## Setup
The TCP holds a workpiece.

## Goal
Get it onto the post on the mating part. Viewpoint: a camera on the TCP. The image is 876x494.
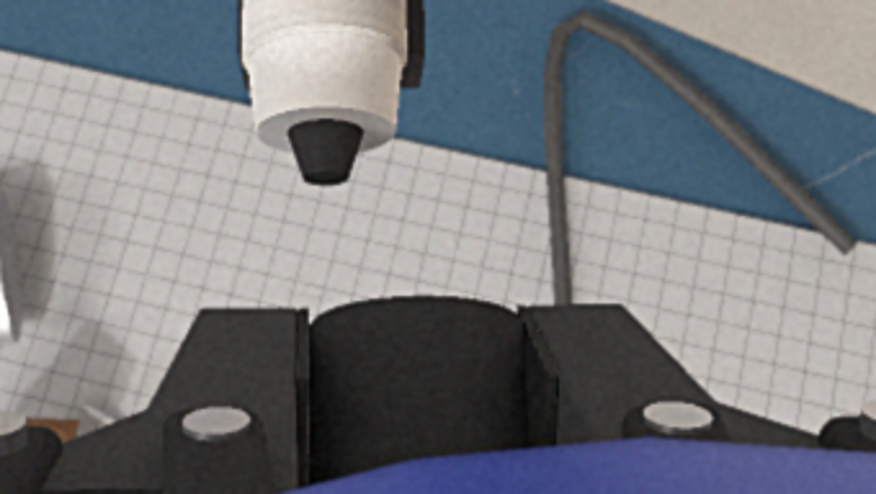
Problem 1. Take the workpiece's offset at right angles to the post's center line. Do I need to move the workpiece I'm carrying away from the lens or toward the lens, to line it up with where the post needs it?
I need to move it away from the lens.

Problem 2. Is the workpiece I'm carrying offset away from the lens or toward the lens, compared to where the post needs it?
It's offset toward the lens.

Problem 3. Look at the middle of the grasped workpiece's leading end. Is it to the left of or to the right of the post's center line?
right

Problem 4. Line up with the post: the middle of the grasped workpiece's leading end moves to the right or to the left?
left
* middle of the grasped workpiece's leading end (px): (415, 323)
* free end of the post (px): (325, 178)
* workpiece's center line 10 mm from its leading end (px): (418, 431)
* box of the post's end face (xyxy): [302, 171, 349, 186]
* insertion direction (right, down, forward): [-0.02, -0.96, 0.27]
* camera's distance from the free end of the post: 13.1 cm
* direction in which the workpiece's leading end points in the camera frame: [-0.01, -0.95, 0.31]
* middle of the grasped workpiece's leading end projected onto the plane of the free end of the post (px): (410, 160)
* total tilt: 2.2 degrees
